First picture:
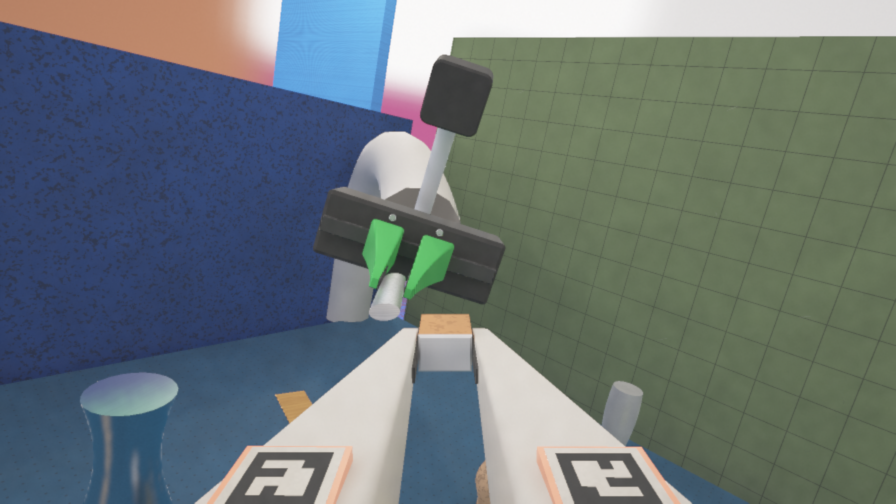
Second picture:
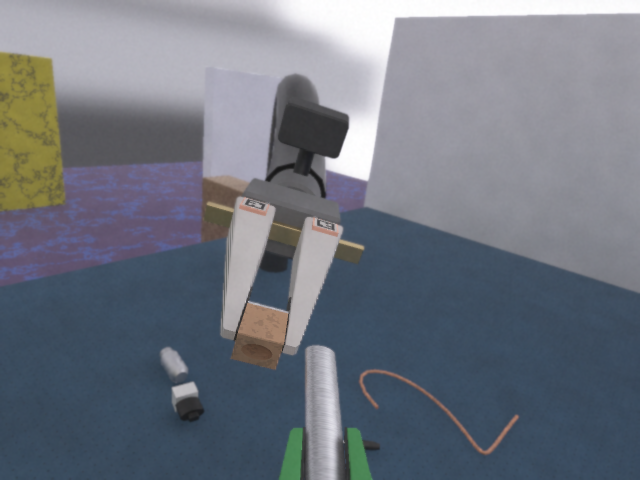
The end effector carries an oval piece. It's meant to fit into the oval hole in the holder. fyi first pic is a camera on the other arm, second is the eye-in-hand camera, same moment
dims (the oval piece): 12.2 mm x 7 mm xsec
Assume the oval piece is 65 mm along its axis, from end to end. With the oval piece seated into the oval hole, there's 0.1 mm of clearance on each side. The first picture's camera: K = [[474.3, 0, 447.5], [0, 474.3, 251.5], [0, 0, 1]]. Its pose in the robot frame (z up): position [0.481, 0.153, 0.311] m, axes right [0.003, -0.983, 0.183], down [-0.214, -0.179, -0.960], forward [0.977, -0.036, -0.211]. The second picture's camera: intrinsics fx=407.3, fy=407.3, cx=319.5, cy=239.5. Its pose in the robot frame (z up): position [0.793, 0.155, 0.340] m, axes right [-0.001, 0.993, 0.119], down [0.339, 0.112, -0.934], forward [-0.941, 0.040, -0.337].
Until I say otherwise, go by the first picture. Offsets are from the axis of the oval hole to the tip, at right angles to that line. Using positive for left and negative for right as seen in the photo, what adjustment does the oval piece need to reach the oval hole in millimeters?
-24.9 mm

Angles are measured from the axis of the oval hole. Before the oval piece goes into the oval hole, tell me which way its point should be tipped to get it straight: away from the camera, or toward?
Away

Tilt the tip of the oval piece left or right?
Left

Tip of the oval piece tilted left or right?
Right

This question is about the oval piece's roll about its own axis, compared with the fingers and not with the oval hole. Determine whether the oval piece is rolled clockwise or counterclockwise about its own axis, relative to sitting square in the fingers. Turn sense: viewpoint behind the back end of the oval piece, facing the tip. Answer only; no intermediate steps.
Clockwise

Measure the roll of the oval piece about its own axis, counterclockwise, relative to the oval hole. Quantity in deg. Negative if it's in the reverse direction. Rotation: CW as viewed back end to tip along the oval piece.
-1.8

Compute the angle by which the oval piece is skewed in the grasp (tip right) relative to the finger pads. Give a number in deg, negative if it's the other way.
+1.9

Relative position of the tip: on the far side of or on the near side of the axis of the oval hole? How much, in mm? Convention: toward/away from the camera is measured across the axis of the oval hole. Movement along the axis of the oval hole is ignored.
Near side, 2.5 mm
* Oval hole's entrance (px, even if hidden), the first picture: (445, 330)
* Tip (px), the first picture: (384, 311)
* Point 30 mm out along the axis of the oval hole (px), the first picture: (445, 308)
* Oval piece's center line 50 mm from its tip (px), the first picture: (392, 285)
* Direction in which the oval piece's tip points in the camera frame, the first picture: [0.05, 0.14, -0.99]
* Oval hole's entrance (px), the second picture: (256, 352)
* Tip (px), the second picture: (320, 353)
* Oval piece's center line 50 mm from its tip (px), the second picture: (325, 472)
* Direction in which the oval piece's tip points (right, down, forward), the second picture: [-0.03, -0.42, 0.91]
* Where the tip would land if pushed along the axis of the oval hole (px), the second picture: (320, 352)
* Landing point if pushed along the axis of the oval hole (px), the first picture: (384, 312)
